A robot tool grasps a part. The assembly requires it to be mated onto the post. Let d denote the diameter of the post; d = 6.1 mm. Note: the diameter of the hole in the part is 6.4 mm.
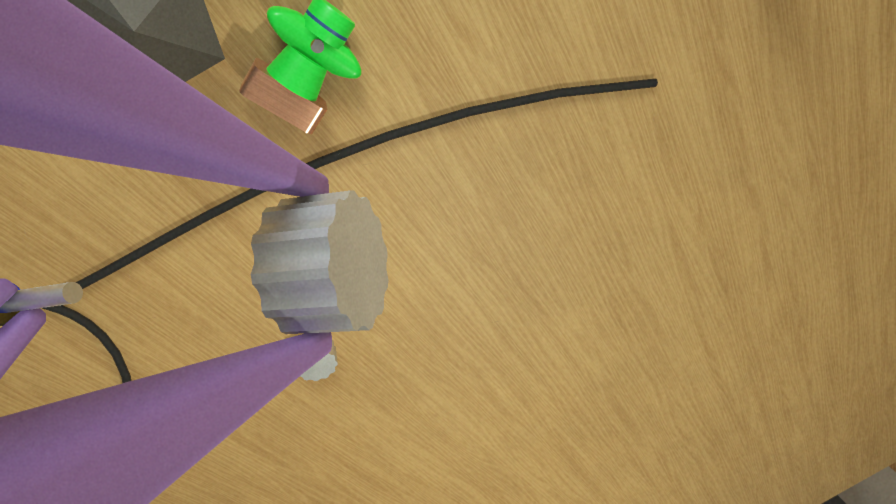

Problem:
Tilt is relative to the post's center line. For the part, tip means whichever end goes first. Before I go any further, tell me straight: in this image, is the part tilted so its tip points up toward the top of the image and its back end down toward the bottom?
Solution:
Yes
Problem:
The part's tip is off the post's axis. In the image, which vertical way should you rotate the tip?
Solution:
Down
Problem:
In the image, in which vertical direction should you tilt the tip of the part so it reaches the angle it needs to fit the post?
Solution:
Down
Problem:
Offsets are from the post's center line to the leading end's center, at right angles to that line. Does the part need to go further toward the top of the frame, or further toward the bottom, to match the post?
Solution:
Further toward the top
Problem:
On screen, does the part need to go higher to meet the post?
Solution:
Yes
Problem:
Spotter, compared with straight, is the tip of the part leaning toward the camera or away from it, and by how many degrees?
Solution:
Away from the camera, 2.3°
